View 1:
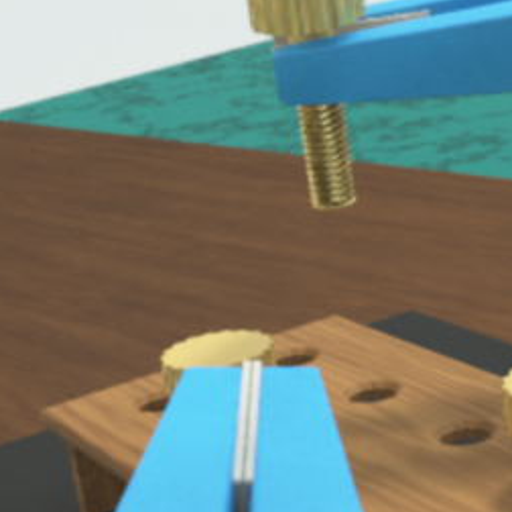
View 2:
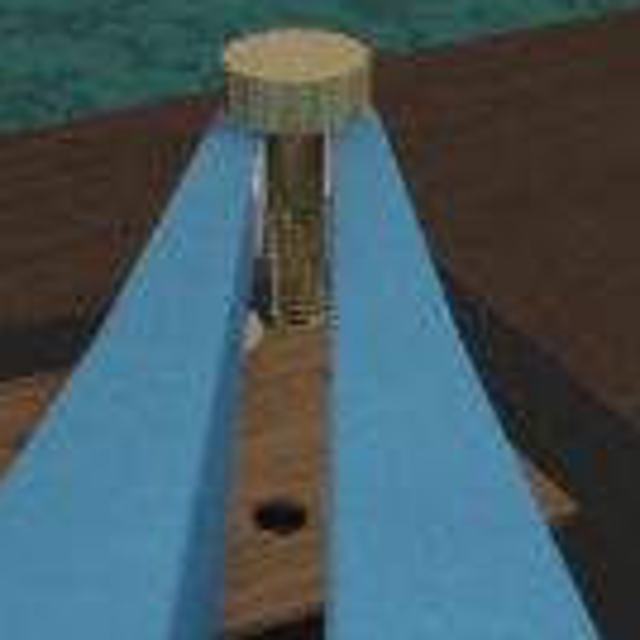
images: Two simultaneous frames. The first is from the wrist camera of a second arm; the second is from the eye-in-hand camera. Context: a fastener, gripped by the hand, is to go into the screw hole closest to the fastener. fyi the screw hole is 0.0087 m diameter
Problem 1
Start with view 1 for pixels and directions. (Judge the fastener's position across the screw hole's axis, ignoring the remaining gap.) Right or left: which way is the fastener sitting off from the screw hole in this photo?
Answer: left

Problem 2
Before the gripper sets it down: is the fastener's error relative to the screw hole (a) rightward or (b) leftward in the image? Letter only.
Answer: b
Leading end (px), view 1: (334, 202)
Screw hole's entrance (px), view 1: (372, 391)
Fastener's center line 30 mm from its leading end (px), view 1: (310, 32)
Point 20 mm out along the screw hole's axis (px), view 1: (357, 286)
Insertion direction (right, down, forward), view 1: [0.14, 0.94, 0.31]
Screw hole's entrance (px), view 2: (279, 510)
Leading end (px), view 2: (299, 314)
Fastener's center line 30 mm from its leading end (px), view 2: (296, 120)
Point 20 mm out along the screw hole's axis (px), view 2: (289, 409)
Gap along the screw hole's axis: 35 mm
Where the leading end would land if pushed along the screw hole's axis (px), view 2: (280, 502)
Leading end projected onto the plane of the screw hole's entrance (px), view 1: (361, 393)

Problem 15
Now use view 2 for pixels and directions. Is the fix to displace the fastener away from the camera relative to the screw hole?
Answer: No

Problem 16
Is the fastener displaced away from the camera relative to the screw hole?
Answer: Yes

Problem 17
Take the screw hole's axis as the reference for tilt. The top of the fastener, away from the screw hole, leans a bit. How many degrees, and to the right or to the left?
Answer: 6° to the left

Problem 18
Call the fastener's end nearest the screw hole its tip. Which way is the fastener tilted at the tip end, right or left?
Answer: Right
